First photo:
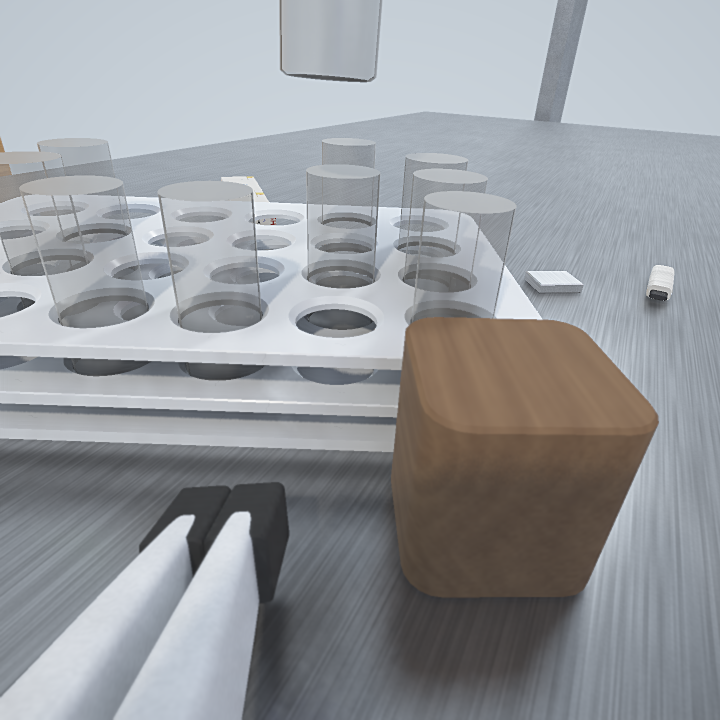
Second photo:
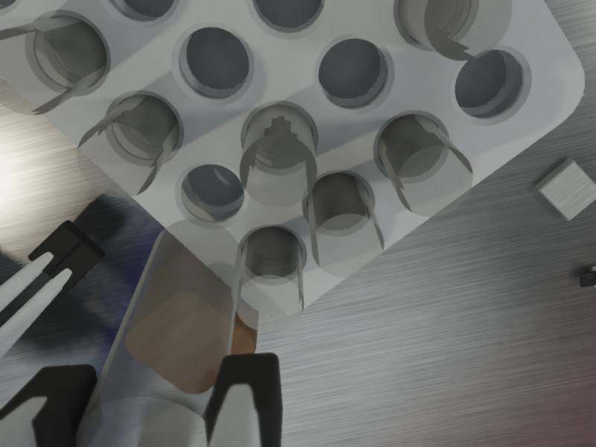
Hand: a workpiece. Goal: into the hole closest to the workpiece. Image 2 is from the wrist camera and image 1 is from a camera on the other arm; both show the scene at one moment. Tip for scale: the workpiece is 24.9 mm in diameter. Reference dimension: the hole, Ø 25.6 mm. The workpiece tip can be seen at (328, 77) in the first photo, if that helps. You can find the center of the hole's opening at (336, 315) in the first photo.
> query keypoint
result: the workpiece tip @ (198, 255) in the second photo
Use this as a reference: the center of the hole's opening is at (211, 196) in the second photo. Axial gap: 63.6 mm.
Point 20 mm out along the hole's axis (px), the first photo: (337, 252)
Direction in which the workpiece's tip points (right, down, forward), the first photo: [-0.07, 0.84, 0.53]
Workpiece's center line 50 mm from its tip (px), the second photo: (164, 384)
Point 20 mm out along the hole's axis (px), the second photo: (205, 217)
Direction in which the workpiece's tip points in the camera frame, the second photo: [-0.03, -0.47, 0.88]
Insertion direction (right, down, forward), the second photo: [-0.02, -0.43, 0.90]
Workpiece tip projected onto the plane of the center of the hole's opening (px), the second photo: (221, 176)
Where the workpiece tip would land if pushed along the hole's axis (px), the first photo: (327, 302)
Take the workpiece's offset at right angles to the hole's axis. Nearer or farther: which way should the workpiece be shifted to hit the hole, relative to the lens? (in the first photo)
Nearer
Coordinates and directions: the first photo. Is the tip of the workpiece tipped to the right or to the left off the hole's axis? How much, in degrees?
Left, 2 degrees
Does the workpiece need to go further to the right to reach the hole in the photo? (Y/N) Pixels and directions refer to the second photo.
N
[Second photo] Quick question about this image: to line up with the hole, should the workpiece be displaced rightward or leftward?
It should be displaced leftward.
